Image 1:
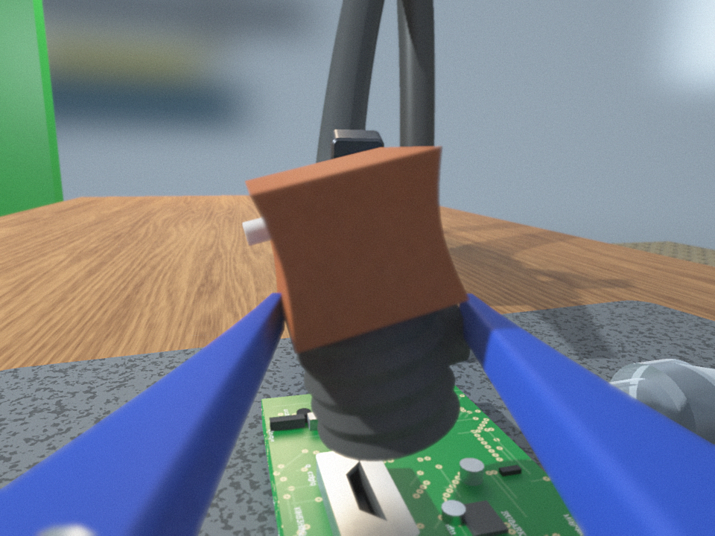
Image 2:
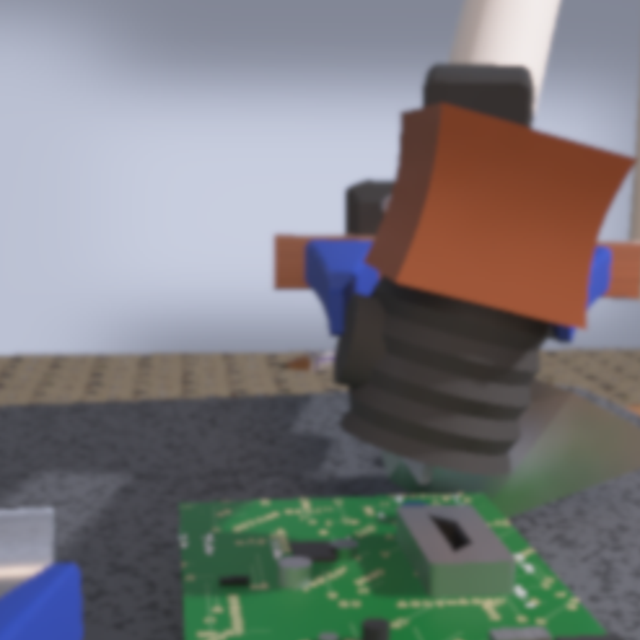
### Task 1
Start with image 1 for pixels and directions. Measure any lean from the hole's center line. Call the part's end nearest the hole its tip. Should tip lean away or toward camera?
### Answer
toward
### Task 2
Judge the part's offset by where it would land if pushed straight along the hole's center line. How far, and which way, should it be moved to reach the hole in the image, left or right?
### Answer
7.0 mm left
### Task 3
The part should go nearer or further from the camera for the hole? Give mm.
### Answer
Nearer, 4.0 mm.
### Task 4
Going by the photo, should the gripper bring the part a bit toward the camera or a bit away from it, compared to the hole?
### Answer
A bit toward the camera, 4.0 mm.
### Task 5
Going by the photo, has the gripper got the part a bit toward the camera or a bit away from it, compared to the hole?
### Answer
A bit away from the camera, 4.0 mm.
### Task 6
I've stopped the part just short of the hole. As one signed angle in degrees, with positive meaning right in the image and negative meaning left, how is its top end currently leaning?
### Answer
-13°
